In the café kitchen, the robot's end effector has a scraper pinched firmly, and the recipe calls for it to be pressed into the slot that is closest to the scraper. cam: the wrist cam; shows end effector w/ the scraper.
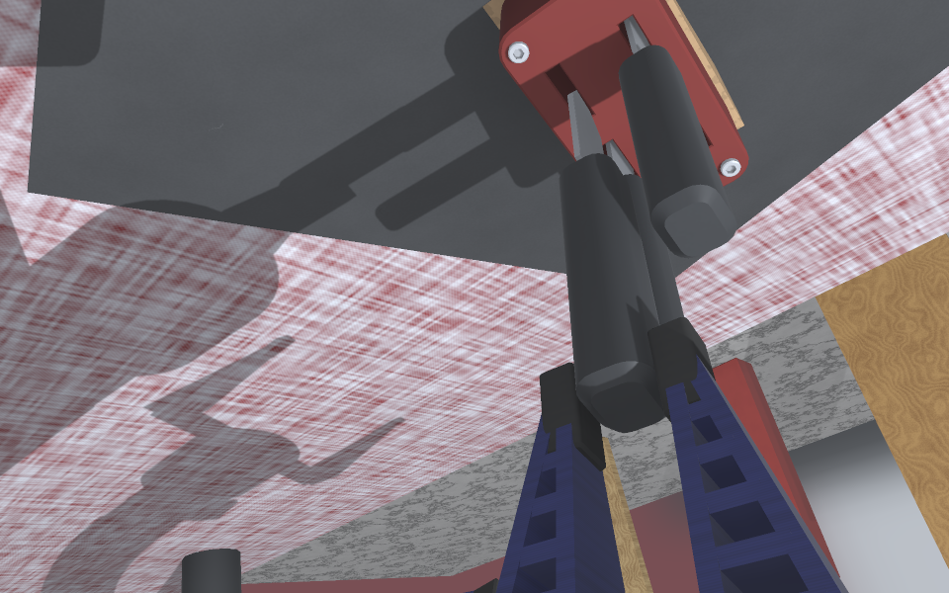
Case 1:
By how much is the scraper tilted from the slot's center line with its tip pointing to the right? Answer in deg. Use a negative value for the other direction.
0
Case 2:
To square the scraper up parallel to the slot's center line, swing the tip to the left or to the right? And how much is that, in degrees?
0°
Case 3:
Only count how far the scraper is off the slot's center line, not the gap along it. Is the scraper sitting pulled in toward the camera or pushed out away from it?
Pulled in toward the camera, 3.3 mm.
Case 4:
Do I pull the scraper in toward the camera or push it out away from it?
Push it out away from the camera, 3.3 mm.
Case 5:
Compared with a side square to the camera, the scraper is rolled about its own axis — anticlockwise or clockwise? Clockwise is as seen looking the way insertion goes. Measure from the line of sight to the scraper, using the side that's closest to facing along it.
anticlockwise
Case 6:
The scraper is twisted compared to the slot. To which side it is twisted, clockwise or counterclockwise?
Clockwise
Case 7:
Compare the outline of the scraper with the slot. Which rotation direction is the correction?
Counterclockwise
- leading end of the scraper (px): (582, 101)
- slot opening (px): (570, 94)
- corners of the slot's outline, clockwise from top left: (545, 73), (559, 64), (594, 114), (581, 122)
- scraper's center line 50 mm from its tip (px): (600, 223)
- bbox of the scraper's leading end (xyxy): [574, 90, 589, 112]
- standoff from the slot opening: 11.0 mm
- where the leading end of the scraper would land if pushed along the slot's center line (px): (579, 80)
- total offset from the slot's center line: 4.2 mm
